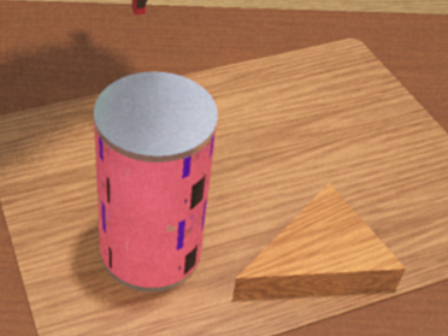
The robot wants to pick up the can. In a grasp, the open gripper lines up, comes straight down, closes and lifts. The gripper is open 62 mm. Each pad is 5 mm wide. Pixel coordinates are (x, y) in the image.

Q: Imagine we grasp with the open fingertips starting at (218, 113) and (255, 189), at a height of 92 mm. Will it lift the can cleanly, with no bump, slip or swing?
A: No
